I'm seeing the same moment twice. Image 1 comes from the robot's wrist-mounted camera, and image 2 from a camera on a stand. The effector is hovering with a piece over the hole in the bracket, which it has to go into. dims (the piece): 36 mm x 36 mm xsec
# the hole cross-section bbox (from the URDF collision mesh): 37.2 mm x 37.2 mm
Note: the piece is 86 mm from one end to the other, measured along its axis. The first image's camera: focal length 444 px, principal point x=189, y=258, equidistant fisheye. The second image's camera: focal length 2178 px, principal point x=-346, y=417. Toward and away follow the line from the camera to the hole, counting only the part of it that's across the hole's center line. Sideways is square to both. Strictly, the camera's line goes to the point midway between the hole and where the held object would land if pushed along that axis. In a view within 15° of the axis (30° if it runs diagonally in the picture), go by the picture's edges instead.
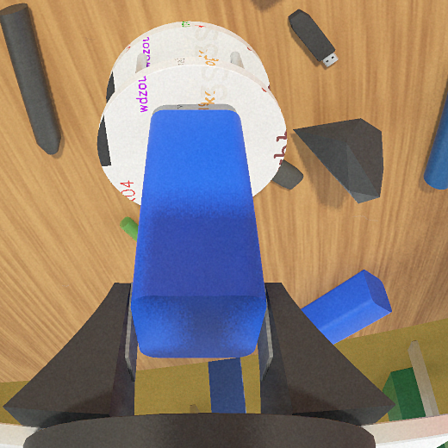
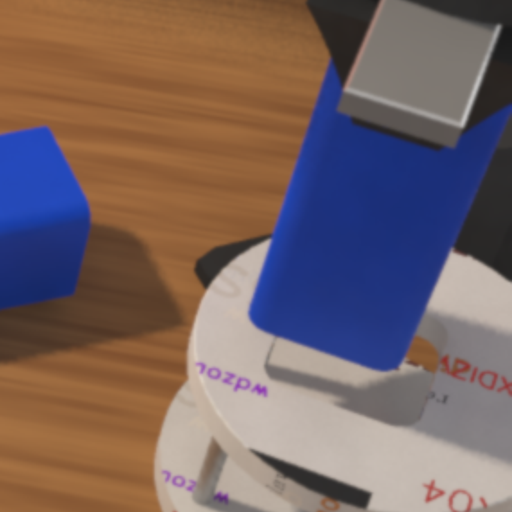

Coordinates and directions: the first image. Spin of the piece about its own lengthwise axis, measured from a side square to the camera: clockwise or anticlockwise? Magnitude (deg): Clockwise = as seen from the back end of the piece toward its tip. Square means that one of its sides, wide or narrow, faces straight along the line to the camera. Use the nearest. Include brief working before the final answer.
Across its tip, its midline runs from x=151, y=146 to x=238, y=146
Square to the camera, that would run from x=151, y=147 to x=238, y=145
So it's rolled about 1° clockwise
=> Clockwise, 1 degree
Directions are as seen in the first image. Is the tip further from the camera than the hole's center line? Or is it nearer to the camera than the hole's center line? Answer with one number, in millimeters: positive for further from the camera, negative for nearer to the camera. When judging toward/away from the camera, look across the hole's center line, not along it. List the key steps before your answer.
The first image: tip at x=195, y=146, hole at x=194, y=138
The second image: tip at x=340, y=295, hole at x=356, y=350
Let g be the gap along the axis, d the offset away from the first image's camera, and s the offset to the right in the first image
s ≈ 0.2 mm
In the first image it looks 3.2 mm out along the axis: 0.59 g + 0.81 d = 3.2
In the second image it looks -8.0 mm across the axis (right is positive): 1.0 d - 0.1 s = -8.0
Solving: g = 16.4 mm, d = -8.0 mm
=> -8.0
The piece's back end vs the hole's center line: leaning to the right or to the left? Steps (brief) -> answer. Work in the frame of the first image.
Tip at x=195, y=146
50 mm back along its center line: x=196, y=236
If it were straight, that would be at x=203, y=236
The difference has a component of 6.6 px to the left
At about 3.0 px/mm, that's 6.6 / 3.0 = 2.2 mm
Its back end leans asin(2.2 / 50) = 3° that way, so its tip points to the right
=> Left
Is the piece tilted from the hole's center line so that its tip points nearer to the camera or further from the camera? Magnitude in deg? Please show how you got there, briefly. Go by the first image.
Tip at x=195, y=146
50 mm back along its center line: x=196, y=236
If it were straight, that would be at x=203, y=236
The difference has a component of 0.6 px nearer to the camera
At about 1.97 px/mm, that's 0.6 / 1.97 = 0.3 mm
Its back end leans asin(0.3 / 50) = 0° that way
=> 0 degrees
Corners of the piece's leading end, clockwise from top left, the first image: x=149, y=110, x=242, y=110, x=235, y=179, x=154, y=178
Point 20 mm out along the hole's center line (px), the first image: x=196, y=166
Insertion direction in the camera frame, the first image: [-0.04, -0.78, 0.62]
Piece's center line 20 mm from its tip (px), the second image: x=361, y=238
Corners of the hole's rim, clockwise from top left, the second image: x=301, y=272, x=453, y=323, x=415, y=434, x=257, y=378
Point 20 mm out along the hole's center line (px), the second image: x=379, y=294
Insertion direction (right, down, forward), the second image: [0.00, 0.62, 0.79]
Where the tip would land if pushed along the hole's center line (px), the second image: x=323, y=340
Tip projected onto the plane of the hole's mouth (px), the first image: x=193, y=124
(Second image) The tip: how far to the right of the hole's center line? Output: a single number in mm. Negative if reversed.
-8.0
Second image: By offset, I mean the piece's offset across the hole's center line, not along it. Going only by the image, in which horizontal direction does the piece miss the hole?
Leftward
